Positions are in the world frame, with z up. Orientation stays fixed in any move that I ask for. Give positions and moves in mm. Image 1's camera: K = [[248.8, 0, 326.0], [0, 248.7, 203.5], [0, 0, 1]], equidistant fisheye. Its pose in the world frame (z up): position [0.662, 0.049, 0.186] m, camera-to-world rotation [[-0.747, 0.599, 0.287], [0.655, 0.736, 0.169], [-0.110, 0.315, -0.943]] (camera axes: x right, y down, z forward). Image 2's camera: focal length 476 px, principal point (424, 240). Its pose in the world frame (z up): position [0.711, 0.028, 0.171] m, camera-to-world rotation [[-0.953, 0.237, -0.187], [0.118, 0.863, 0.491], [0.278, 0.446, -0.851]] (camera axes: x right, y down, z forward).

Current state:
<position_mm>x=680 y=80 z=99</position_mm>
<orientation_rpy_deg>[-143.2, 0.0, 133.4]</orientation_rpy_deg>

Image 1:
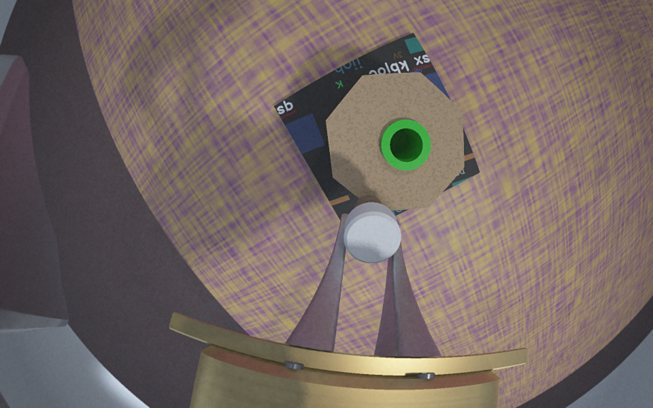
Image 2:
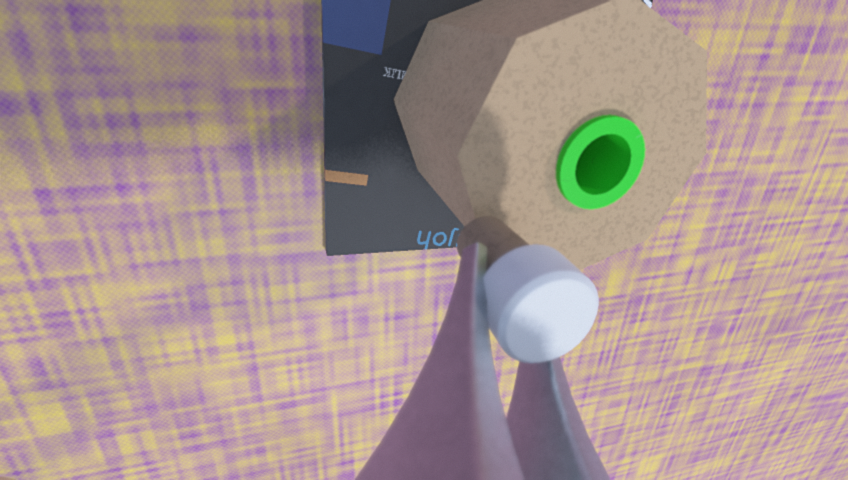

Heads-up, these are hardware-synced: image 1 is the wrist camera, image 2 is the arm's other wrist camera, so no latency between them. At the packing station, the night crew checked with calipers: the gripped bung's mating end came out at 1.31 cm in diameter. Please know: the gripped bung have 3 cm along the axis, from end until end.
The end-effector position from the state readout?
x=680 y=80 z=99

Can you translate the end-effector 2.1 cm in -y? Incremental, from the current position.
x=0 y=-21 z=0

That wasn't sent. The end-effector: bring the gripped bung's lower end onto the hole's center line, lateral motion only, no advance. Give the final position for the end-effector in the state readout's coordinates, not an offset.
x=651 y=69 z=99
